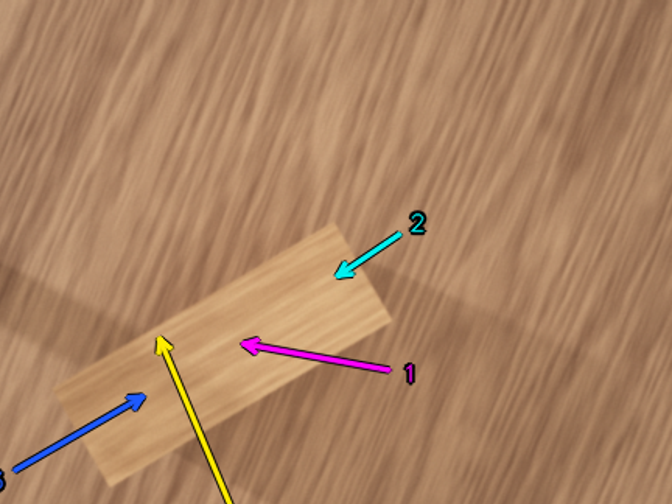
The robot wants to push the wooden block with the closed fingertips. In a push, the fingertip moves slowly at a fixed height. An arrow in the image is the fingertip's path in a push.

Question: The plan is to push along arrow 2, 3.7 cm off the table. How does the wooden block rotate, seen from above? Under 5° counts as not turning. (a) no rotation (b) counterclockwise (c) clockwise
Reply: a
